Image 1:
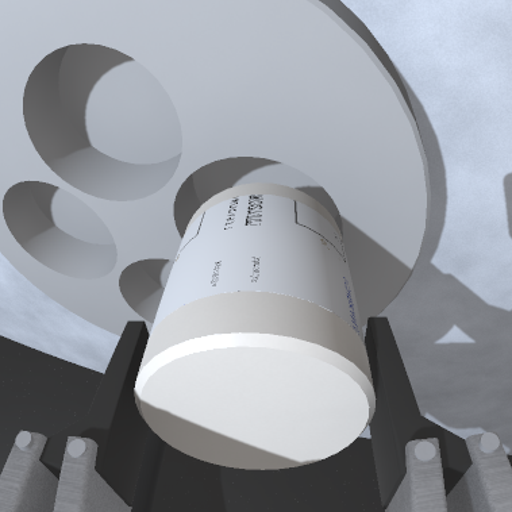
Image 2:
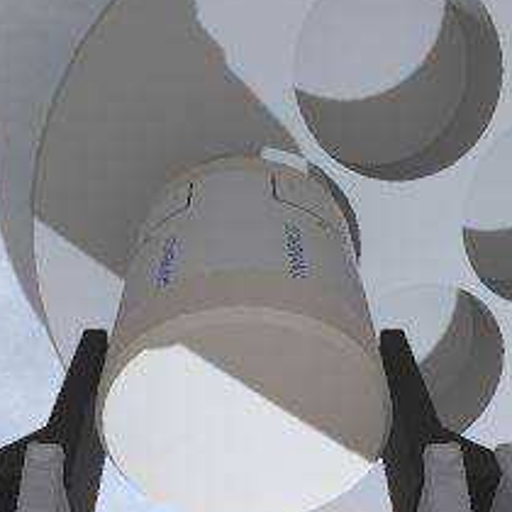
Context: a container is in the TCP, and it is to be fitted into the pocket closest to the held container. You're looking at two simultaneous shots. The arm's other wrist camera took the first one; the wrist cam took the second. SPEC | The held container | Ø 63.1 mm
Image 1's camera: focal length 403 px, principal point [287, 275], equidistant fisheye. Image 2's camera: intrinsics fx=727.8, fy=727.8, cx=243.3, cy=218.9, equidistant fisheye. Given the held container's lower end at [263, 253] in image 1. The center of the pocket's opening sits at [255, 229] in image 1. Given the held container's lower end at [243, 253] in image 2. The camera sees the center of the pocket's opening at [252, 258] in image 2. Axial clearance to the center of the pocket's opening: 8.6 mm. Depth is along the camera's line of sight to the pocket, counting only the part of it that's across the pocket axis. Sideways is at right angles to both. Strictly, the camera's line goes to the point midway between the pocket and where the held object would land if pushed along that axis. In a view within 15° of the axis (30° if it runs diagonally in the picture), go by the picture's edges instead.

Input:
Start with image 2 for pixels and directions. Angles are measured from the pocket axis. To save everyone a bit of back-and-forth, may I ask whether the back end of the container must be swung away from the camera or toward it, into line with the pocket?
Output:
Toward
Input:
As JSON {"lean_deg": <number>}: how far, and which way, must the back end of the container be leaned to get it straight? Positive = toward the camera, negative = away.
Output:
{"lean_deg": 7.9}
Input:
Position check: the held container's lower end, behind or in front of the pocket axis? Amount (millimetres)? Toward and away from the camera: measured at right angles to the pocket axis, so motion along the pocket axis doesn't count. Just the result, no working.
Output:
in front, 6.0 mm
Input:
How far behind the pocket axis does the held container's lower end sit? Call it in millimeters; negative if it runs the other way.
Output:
-6.0
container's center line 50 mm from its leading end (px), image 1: [257, 348]
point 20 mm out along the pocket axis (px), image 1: [246, 266]
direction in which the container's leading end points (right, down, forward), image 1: [-0.01, -0.61, 0.79]
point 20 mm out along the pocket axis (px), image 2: [263, 280]
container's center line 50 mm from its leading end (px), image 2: [243, 359]
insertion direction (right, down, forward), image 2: [-0.14, -0.26, 0.95]
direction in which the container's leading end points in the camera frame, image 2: [0.00, -0.46, 0.89]
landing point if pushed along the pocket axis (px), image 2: [239, 244]
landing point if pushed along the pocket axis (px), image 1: [266, 238]
